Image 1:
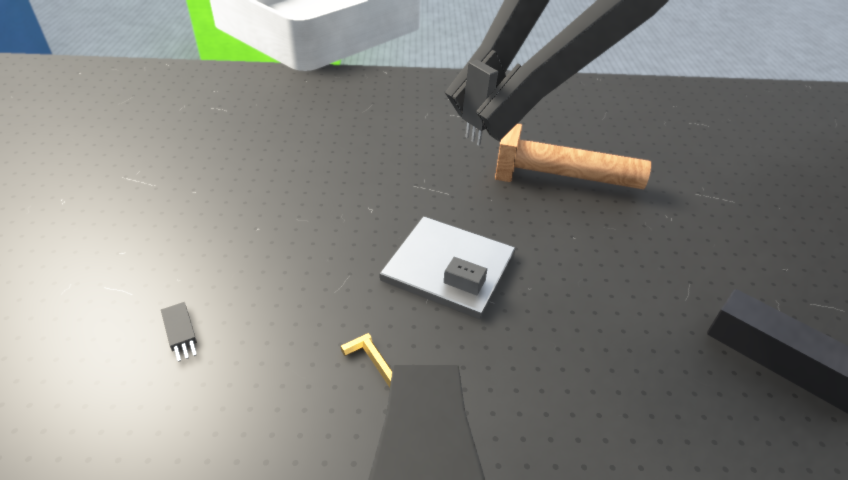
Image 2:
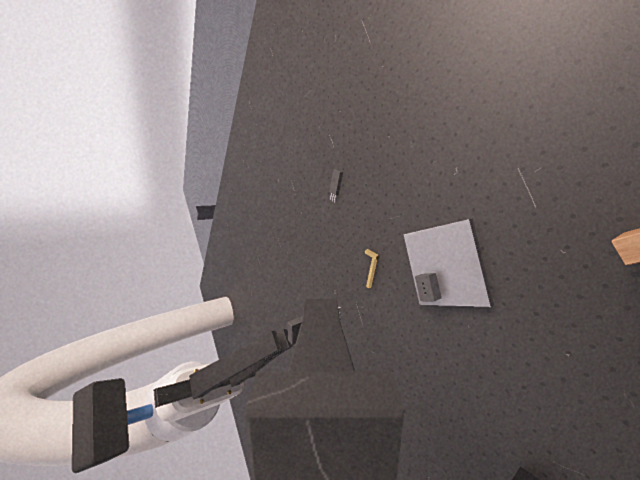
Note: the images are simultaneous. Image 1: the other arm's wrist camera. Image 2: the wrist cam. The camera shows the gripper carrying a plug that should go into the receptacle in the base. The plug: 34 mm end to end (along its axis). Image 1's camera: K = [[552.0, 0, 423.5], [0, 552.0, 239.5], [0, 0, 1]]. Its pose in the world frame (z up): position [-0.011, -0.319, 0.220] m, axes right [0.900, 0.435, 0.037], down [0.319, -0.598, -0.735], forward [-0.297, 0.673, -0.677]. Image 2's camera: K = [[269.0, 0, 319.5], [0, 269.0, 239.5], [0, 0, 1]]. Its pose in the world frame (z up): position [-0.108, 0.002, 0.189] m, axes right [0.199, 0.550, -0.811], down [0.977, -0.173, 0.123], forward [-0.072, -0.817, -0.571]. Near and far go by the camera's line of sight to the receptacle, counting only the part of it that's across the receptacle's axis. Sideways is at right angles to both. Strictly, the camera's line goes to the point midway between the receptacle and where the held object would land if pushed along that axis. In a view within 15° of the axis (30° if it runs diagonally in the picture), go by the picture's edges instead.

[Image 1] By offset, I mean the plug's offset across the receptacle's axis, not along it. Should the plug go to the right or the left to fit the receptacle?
It should go to the right.
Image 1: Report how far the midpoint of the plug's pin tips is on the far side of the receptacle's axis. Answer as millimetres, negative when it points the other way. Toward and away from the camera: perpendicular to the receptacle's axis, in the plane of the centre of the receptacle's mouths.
-1.6
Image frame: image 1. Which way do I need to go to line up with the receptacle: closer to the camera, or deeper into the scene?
Deeper into the scene.
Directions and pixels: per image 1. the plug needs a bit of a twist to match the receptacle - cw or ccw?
ccw
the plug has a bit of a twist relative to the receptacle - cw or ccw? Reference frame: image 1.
cw
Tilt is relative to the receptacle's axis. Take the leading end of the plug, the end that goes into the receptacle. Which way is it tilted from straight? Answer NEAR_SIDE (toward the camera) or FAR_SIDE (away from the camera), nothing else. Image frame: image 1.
FAR_SIDE
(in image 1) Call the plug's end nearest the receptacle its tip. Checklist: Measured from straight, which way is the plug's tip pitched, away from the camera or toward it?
The tip is pitched 2° away from the camera.
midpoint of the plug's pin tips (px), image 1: [472, 140]
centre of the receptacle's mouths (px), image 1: [466, 269]
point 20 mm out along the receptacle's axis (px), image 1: [469, 240]
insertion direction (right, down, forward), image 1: [-0.04, 0.74, 0.68]
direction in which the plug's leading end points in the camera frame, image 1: [-0.06, 0.71, 0.70]
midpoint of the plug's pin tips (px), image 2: [340, 313]
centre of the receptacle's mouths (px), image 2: [424, 288]
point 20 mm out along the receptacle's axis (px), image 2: [407, 295]
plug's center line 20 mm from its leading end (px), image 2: [311, 324]
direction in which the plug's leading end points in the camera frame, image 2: [0.82, -0.16, 0.55]
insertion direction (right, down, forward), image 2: [0.81, -0.12, 0.57]
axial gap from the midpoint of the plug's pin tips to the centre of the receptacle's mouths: 78.0 mm
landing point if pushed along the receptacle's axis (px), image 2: [419, 284]
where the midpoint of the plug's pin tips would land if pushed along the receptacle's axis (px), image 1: [458, 270]
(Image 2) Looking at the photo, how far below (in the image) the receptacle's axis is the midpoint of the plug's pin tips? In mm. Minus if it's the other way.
-3.9
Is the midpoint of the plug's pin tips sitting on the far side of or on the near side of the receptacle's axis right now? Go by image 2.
far side
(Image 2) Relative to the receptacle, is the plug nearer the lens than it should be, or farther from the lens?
Farther
